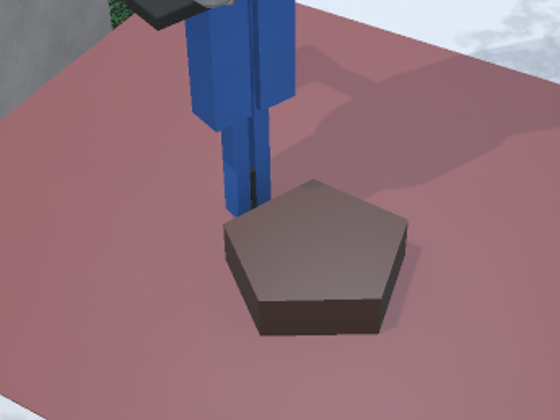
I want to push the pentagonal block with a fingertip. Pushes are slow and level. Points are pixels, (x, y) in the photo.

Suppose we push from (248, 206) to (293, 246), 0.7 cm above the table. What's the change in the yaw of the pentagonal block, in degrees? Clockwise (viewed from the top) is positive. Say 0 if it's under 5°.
0
